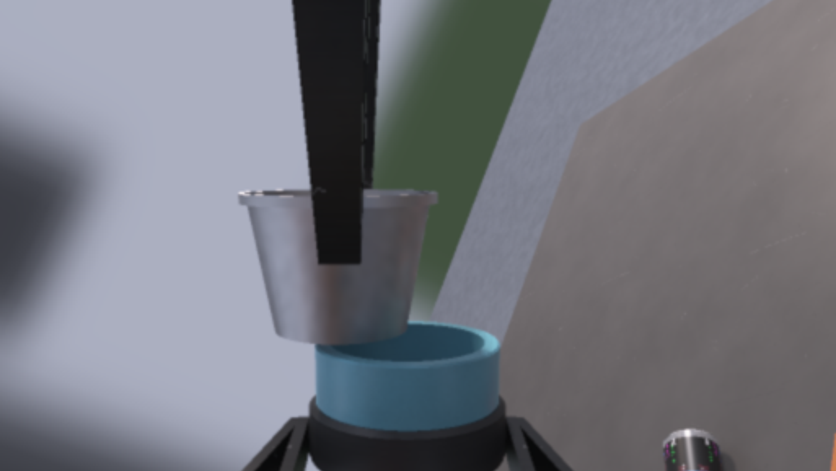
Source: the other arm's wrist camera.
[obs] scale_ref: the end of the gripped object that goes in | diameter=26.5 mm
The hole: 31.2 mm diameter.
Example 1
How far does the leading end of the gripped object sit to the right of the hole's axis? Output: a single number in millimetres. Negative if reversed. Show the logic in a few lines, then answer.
Leading end at (341, 328), hole at (407, 340)
Gap along the axis ≈ 2.2 mm
Pushed straight in, it lands at (341, 339)
Its miss has a component of 65.7 px to the left
Scale that way ≈ 4.96 px/mm
Offset = 65.7 / 4.96 = 13.2 mm
So: -13.2

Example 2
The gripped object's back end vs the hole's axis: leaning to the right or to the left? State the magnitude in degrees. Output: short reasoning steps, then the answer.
Leading end at (341, 328)
10 mm back along its center line: (340, 279)
If it were straight, that would be at (340, 279)
The difference has a component of 0.0 px to the left
At about 5.02 px/mm, that's 0.0 / 5.02 = 0.0 mm
Its back end leans asin(0.0 / 10) = 0° that way
So: 0°

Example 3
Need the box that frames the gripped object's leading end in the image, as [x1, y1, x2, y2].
[275, 314, 406, 344]

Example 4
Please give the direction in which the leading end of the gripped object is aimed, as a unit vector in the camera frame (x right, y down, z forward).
[0.00, 0.98, 0.17]

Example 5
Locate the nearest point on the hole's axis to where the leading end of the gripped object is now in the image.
(407, 329)
